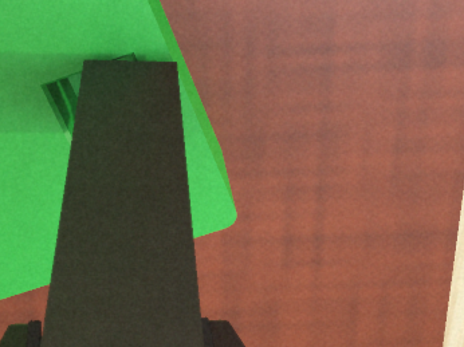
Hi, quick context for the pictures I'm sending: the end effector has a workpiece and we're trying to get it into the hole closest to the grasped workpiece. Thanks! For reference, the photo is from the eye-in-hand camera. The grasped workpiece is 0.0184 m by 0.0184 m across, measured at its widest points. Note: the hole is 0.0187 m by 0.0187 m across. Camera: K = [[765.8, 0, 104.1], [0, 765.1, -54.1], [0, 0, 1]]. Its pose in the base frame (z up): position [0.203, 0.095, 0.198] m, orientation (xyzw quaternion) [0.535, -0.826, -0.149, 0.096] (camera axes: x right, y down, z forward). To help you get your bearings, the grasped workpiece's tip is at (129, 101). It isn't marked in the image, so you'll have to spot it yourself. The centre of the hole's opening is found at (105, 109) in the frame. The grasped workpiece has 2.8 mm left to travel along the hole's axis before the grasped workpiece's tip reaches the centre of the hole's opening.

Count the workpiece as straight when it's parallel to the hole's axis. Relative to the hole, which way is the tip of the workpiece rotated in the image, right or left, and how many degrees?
Right, 3 degrees
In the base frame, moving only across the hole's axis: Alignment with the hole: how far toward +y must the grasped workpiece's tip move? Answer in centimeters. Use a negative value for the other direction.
+0.59
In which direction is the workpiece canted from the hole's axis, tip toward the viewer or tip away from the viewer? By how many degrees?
away, 1 degree
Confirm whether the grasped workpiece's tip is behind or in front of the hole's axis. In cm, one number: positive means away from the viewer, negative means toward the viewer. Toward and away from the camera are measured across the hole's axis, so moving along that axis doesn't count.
-0.34
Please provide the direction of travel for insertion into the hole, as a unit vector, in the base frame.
[0.00, 0.00, -1.00]
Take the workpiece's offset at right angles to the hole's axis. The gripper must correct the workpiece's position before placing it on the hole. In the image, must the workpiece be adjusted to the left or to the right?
To the left
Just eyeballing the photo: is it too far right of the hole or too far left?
It's too far right.
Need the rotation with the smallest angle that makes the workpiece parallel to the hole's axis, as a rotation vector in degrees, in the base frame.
[2, -2, 0]
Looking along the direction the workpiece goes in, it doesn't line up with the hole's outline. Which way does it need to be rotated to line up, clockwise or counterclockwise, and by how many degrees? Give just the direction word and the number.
counterclockwise 22
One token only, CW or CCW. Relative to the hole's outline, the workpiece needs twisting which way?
CCW
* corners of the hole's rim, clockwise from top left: (45, 87), (131, 56), (163, 130), (80, 158)
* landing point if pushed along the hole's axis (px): (129, 94)
